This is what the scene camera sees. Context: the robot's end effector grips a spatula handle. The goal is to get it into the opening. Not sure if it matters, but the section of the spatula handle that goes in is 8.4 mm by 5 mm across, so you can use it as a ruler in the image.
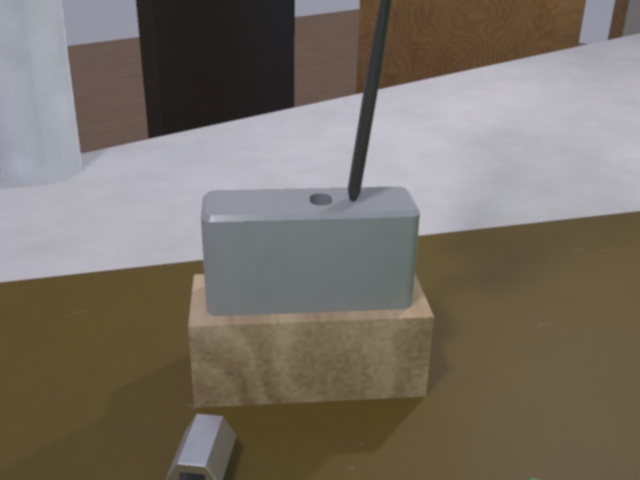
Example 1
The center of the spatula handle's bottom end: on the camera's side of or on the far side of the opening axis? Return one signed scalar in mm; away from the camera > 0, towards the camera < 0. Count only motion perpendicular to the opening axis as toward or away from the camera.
-0.1
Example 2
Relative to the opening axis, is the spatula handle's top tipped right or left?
right
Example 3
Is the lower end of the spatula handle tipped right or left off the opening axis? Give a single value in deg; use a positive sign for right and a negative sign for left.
-7
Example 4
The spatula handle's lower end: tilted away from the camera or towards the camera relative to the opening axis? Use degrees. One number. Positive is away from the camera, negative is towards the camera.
-1
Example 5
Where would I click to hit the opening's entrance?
[320, 199]
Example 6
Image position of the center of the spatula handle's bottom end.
[352, 198]
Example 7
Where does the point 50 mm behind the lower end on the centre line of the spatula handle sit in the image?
[372, 80]
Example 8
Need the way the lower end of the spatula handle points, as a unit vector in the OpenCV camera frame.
[-0.13, 0.89, 0.44]
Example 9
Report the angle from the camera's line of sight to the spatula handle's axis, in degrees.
67°
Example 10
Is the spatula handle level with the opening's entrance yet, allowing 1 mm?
yes
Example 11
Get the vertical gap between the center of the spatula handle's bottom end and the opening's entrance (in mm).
0.7 mm
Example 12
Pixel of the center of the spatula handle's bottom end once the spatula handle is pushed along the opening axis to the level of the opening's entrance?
[352, 200]
